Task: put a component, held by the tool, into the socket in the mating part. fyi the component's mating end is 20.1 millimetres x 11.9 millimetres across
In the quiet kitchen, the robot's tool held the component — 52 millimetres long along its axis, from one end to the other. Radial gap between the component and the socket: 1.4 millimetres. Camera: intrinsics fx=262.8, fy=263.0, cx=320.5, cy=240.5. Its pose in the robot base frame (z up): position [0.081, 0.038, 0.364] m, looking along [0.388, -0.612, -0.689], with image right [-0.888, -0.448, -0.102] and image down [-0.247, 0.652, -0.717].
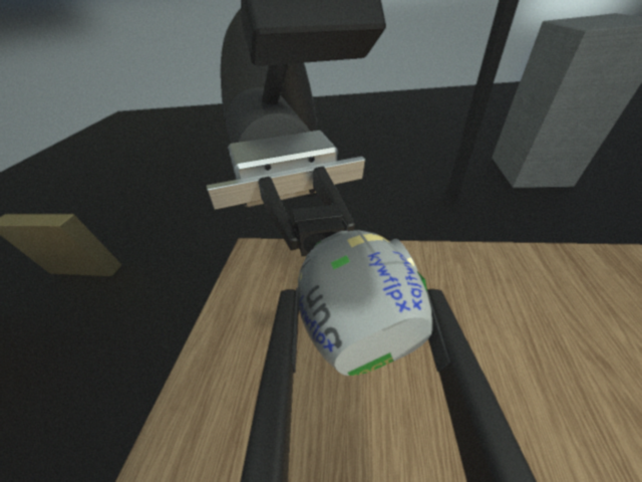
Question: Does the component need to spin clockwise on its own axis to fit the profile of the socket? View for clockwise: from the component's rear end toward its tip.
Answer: Yes

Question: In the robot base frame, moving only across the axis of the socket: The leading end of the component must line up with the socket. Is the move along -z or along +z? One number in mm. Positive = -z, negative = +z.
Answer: 22.3

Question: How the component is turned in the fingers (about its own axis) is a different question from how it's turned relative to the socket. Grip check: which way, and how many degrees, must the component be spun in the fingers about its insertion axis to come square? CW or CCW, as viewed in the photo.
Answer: CW 22°

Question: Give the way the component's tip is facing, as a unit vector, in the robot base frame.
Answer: [0.68, -0.73, -0.06]

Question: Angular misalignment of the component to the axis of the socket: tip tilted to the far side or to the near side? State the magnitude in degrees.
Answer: Near side, 1°

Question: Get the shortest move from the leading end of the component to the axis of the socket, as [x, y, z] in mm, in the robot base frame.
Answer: [0.4, 2.3, -22.3]

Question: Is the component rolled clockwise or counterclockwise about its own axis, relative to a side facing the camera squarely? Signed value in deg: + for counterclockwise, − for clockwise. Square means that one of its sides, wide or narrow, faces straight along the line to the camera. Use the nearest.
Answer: 0

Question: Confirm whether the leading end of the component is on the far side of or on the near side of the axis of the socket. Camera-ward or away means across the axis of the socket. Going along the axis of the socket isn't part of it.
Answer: Near side

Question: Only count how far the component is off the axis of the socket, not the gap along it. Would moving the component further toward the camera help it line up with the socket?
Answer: No

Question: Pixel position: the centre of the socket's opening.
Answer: (322, 242)

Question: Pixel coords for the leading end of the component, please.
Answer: (333, 244)

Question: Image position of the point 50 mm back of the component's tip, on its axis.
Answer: (381, 343)

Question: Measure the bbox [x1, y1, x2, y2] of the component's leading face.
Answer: [313, 230, 352, 258]

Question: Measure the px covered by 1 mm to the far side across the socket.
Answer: 1.3

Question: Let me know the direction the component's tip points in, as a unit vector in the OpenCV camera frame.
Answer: [-0.27, -0.60, 0.75]

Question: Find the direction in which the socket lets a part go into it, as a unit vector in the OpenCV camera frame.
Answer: [-0.19, -0.61, 0.77]

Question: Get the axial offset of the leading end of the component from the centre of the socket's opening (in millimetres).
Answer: 29.9 mm

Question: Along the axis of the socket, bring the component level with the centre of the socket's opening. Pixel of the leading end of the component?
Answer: (320, 210)
